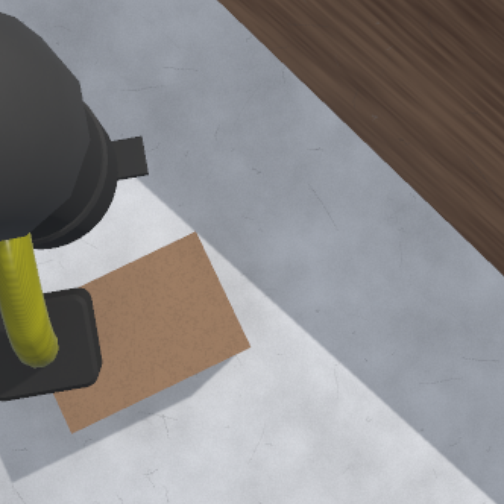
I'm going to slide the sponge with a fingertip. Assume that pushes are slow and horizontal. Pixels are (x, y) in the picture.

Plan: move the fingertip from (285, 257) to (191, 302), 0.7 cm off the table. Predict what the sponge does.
It slides along with almost no turn.

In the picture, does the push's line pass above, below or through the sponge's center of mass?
Through it

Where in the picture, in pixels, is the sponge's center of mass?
(136, 330)
